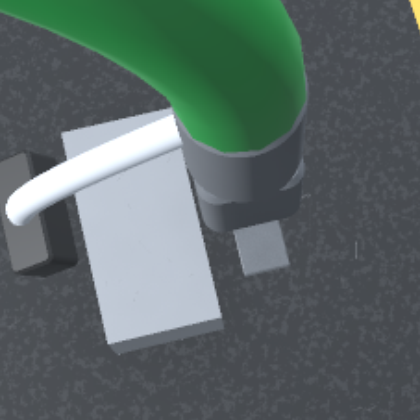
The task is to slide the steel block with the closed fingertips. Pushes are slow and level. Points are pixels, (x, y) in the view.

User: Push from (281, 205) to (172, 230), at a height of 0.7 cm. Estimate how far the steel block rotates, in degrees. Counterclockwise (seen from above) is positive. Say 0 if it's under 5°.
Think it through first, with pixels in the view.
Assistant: In the view, it goes mostly left.
The center of mass is at (144, 232). Projected to the push's height, it's at (146, 237).
The push's line passes through the center of mass.
Pushing left, through the center of mass, slides it with almost no turn.
Answer: 0
